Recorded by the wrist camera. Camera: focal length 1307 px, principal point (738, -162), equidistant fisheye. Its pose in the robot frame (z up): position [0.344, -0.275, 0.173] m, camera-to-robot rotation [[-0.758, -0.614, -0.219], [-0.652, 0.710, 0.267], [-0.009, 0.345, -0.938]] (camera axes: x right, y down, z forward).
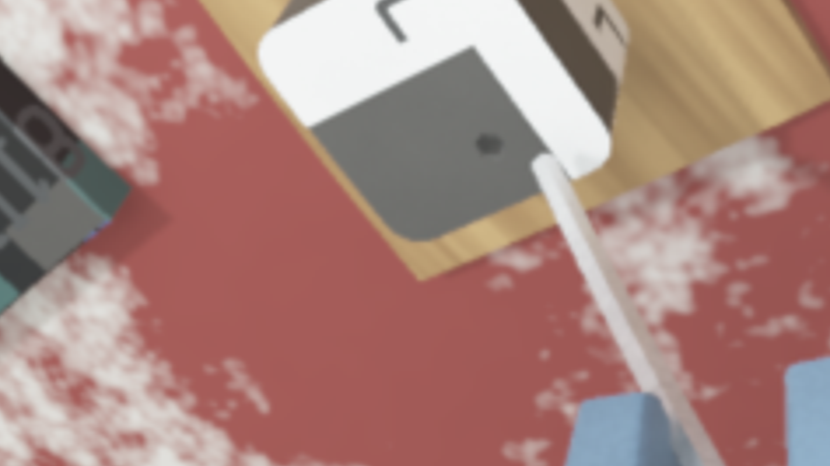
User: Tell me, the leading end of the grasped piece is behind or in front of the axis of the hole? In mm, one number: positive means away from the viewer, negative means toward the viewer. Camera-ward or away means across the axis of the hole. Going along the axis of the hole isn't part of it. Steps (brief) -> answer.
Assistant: Tip at (545, 165), hole at (490, 146)
Gap along the axis ≈ 5.2 mm
Pushed straight in, it lands at (551, 142)
Its miss has a component of 20.5 px toward the viewer
Scale that way ≈ 6.31 px/mm
Offset = 20.5 / 6.31 = 3.2 mm
=> -3.2
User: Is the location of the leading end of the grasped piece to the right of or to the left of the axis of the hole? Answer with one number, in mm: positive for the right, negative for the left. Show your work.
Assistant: Tip at (545, 165), hole at (490, 146)
Gap along the axis ≈ 5.2 mm
Pushed straight in, it lands at (551, 142)
Its miss has a component of 57.6 px to the right
Scale that way ≈ 7.79 px/mm
Offset = 57.6 / 7.79 = 7.4 mm
=> 7.4
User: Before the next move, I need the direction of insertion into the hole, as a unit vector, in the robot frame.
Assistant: [0.00, 0.00, -1.00]
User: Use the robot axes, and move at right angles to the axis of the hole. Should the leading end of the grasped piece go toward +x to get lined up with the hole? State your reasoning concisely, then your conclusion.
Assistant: Move to the right ≈ -7.4 mm, along [-0.92, -0.39, 0.00]
Move away from the viewer ≈ 3.2 mm, along [-0.39, 0.92, 0.00]
x: -7.4 × -0.92 + 3.2 × -0.39 = 5.6 mm
=> Yes
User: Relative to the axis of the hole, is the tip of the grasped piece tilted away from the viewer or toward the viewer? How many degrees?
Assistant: 16° away
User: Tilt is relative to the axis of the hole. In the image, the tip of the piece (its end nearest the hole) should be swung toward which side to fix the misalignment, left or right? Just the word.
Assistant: right
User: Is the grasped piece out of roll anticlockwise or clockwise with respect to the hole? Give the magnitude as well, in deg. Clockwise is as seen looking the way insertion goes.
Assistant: Can't tell exactly from this view: probably between 35° clockwise and 2° anticlockwise. A closer look or another angle would help.
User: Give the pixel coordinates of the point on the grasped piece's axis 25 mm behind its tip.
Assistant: (590, 253)
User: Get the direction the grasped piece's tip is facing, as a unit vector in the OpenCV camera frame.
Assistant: [-0.32, -0.15, 0.93]
